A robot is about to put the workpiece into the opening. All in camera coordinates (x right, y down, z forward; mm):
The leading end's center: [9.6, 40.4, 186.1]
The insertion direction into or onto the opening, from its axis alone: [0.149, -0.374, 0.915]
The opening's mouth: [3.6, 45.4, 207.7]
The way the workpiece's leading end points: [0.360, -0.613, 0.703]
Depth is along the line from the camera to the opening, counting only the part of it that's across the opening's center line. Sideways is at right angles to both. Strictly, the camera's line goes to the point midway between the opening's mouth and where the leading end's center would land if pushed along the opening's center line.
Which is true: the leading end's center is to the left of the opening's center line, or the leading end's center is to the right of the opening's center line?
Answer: Right
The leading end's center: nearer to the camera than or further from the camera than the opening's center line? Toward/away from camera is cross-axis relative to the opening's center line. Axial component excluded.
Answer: Nearer
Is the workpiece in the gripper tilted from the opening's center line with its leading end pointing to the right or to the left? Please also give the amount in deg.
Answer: Right, 10°
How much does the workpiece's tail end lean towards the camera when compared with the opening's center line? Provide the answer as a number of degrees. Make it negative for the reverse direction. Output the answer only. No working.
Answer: -20
